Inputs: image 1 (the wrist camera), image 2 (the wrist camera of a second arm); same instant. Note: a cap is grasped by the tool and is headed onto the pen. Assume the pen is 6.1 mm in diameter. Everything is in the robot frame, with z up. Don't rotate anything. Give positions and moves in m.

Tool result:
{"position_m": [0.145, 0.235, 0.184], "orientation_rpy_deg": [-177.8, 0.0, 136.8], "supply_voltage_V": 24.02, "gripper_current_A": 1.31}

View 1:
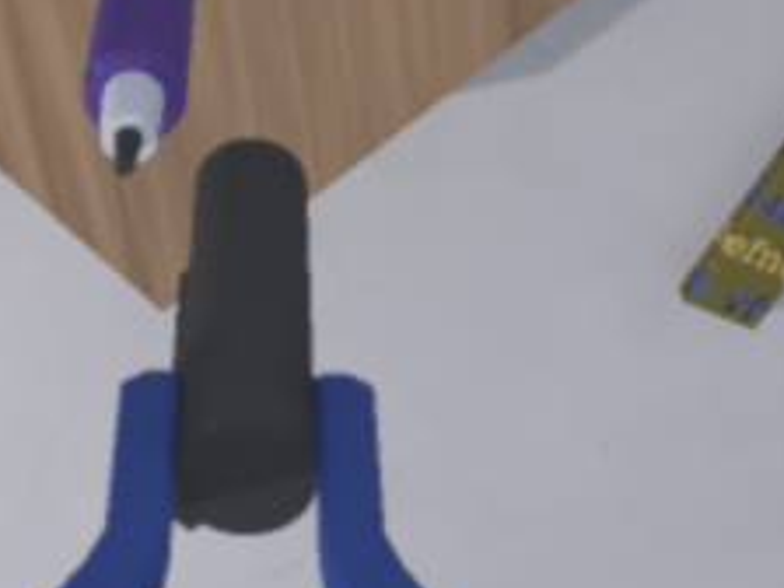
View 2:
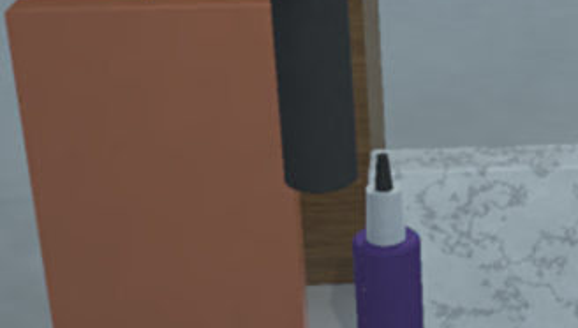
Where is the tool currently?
[0.145, 0.235, 0.184]

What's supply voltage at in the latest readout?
24.02 V
